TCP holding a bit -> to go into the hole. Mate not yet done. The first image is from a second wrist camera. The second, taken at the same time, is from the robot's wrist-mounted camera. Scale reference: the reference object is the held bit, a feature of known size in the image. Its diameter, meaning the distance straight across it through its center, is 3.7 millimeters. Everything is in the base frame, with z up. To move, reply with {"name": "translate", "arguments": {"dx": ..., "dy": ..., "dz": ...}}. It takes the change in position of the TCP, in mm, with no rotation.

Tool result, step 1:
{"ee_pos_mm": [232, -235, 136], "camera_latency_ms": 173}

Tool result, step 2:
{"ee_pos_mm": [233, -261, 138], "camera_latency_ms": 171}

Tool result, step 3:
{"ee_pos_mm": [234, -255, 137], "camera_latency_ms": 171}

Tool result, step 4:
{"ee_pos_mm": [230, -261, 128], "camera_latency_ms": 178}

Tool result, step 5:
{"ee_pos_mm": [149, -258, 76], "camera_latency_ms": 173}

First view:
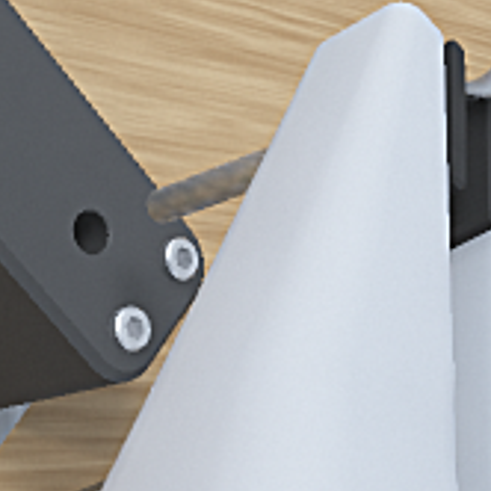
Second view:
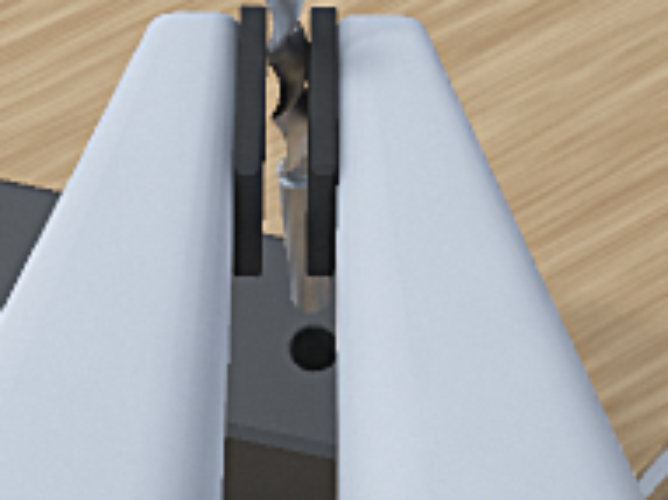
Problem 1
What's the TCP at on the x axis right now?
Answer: 149
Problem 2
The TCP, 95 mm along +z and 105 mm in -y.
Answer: {"name": "translate", "arguments": {"dx": 0, "dy": -105, "dz": 95}}
